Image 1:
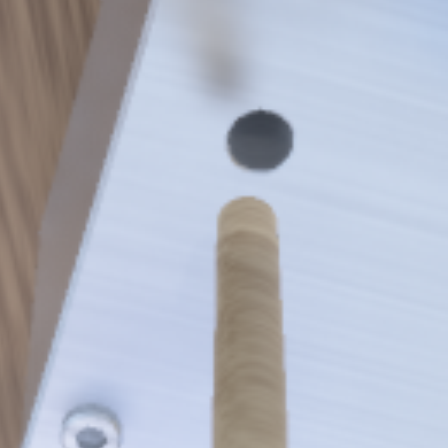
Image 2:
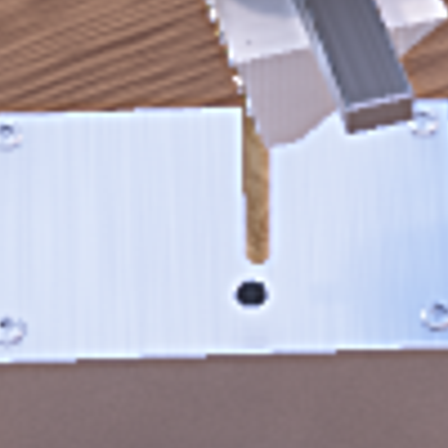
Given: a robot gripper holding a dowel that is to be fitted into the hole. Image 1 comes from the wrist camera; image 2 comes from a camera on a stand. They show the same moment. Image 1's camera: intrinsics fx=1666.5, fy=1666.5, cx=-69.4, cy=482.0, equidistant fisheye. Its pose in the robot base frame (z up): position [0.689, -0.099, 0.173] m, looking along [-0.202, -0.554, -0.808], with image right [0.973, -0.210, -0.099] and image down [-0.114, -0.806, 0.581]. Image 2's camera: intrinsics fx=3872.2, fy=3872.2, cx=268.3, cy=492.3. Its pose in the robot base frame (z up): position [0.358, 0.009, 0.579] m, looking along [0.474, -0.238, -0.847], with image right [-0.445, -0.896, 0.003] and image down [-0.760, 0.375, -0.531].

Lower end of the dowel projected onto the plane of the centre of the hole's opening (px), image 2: (257, 302)
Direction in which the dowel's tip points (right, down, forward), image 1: [0.16, -0.56, 0.81]

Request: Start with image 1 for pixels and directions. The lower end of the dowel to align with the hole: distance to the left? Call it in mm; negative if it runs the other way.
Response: -2.1

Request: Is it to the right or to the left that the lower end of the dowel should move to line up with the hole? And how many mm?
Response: Right, 2.1 mm
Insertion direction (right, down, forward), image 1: [0.10, -0.58, 0.81]
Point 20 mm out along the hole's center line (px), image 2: (251, 222)
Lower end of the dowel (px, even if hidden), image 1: (246, 221)
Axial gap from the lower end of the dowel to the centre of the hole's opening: 13.8 mm

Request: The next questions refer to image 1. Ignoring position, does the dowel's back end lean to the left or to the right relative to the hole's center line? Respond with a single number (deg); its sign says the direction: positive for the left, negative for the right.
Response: +3

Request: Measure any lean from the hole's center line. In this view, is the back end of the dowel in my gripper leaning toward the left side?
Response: Yes
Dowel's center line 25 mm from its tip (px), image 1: (249, 397)
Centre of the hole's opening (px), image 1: (261, 142)
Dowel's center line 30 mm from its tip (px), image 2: (257, 152)
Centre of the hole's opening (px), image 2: (251, 293)
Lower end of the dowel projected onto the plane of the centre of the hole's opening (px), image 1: (235, 145)
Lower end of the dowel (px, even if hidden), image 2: (257, 254)
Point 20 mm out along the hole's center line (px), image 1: (281, 256)
